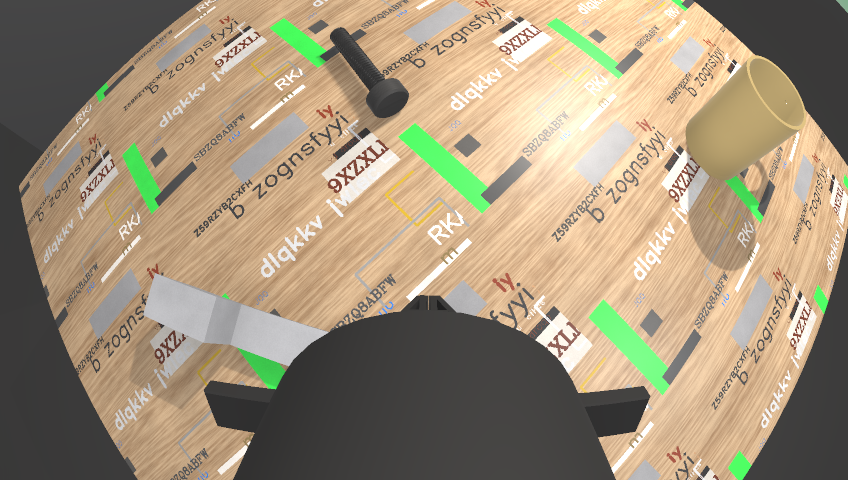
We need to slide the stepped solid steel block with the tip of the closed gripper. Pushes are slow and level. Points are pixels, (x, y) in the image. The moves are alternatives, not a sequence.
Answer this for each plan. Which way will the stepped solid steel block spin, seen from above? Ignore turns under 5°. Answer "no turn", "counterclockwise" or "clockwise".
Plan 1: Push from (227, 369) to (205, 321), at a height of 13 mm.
clockwise
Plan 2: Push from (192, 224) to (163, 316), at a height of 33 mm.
counterclockwise
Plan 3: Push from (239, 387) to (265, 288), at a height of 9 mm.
counterclockwise
